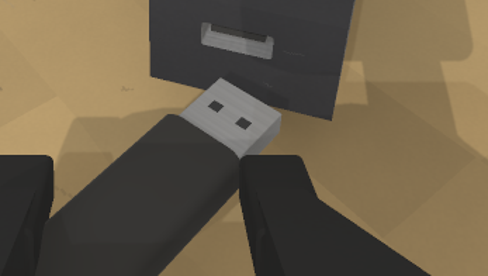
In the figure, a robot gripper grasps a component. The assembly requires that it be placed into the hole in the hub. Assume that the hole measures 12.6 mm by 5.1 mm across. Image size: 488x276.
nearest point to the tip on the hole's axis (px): [219, 84]
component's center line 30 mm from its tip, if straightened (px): [196, 268]
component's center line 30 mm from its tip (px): [122, 228]

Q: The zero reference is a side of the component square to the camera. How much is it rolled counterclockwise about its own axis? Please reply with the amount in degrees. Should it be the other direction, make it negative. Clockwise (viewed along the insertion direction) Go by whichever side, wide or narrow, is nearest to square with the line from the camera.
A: 26
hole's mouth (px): [236, 40]

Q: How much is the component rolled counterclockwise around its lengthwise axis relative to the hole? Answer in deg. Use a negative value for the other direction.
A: 0

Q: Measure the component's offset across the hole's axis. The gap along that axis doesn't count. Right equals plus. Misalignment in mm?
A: 5.5 mm

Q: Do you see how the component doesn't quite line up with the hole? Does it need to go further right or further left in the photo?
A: It needs to go further left.
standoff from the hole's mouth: 10.9 mm
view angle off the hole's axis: 43 deg
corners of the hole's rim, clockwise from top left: [201, 21], [274, 37], [271, 59], [200, 43]
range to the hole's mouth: 13.0 cm
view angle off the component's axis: 54 deg
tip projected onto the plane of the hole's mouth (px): [264, 59]

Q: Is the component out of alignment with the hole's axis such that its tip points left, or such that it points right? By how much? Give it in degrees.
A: right, 22 deg

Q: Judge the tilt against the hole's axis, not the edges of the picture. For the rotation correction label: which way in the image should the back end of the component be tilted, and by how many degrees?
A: Right, 22°

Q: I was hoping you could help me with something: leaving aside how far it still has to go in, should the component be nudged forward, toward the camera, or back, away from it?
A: forward

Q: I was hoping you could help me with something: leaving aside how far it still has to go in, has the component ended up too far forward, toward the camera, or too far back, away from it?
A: back
